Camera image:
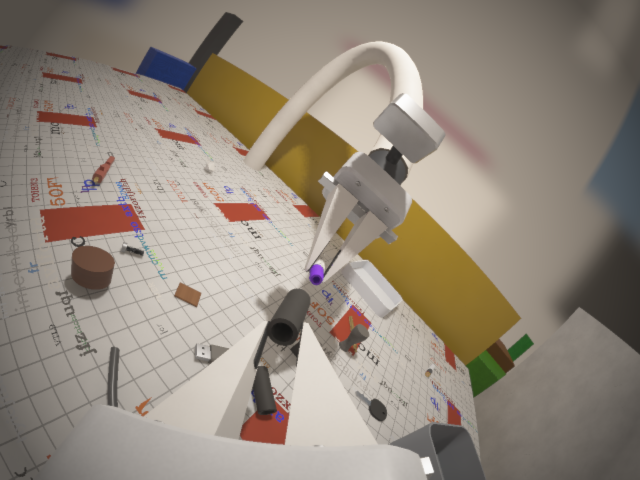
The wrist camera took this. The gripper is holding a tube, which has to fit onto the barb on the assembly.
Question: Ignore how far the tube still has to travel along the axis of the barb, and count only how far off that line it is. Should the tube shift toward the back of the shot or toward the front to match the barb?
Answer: Toward the front
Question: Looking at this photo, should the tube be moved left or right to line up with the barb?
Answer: It should be moved right.
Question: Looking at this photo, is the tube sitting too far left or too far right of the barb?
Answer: It's sitting too far left.
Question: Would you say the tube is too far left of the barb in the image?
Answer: Yes
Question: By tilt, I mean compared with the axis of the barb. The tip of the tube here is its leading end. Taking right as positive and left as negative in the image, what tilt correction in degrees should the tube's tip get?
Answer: -6°
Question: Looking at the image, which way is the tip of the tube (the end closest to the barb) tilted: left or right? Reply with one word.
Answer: right
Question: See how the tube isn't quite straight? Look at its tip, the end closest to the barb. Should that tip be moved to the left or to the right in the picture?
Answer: Left
